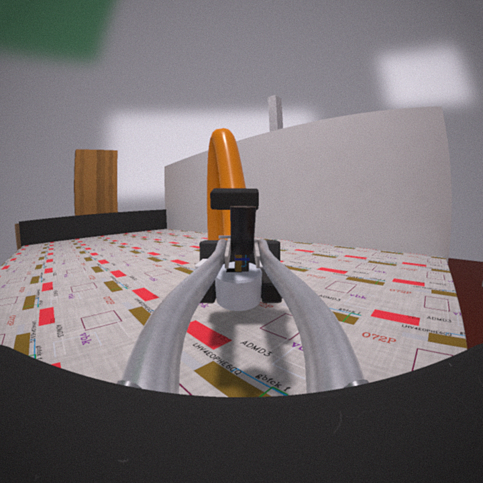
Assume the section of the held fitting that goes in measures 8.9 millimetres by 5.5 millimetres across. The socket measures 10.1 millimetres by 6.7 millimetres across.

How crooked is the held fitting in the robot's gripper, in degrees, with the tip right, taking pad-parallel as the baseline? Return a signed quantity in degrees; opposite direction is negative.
-2
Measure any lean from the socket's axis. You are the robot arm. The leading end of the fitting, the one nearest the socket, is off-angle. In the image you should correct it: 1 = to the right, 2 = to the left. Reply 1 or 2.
1
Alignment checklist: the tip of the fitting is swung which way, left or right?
left
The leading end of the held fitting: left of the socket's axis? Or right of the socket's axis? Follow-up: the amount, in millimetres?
right, 5.0 mm
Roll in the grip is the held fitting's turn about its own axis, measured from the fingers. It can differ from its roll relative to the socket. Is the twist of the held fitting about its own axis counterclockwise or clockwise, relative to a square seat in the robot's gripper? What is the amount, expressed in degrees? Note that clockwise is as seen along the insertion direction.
Hard to tell from this view: somewhere between 3° counterclockwise and 38° counterclockwise. I'd look again from closer, or from another side.
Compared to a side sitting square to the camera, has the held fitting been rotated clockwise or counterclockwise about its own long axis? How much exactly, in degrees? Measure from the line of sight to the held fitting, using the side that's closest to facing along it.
Unclear from this view: probably between 3° clockwise and 32° counterclockwise. I'd look again from closer, or from another side.
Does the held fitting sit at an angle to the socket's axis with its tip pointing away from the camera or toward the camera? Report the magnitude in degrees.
toward, 4°
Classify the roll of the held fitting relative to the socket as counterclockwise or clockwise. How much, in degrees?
Unclear from this view: probably between 11° clockwise and 24° counterclockwise. I'd look again from closer, or from another side.
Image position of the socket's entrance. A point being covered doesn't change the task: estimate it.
(234, 270)
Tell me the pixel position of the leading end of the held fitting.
(241, 270)
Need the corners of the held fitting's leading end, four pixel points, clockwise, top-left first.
(234, 268), (247, 268), (248, 271), (235, 271)
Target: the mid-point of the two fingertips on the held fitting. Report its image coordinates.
(242, 243)
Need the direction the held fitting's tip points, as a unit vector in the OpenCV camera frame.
[-0.02, 0.97, 0.25]
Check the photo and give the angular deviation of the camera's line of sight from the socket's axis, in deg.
65°
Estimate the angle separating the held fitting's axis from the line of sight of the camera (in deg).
69°
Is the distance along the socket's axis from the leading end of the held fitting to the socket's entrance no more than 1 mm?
yes
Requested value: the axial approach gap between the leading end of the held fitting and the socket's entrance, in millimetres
0.5 mm
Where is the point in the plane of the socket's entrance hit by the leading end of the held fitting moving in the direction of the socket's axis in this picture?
(241, 270)
